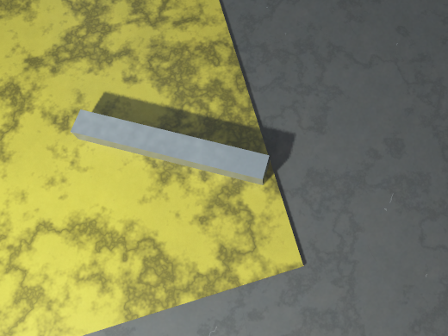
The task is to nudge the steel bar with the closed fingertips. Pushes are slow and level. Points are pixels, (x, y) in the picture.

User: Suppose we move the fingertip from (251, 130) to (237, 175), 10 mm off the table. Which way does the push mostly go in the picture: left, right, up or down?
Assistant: down

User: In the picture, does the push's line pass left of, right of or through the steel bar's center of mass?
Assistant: Right of it

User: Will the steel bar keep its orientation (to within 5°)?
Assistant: No
